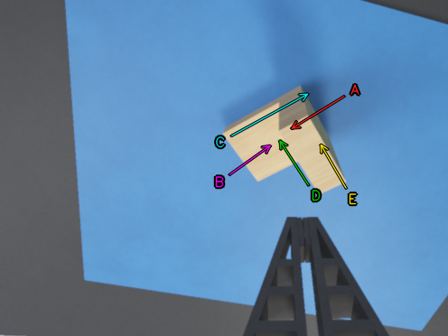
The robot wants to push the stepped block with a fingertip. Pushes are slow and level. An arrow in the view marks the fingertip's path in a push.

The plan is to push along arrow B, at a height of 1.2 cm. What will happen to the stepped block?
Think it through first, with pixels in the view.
The push goes from (229, 174) to (270, 145).
In the view, it goes mostly right.
The center of mass is at (293, 137). Projected to the push's height, it's at (292, 130).
The push's line passes through the center of mass.
Pushing right, through the center of mass, slides it with almost no turn.
Answer: It slides along with almost no turn.
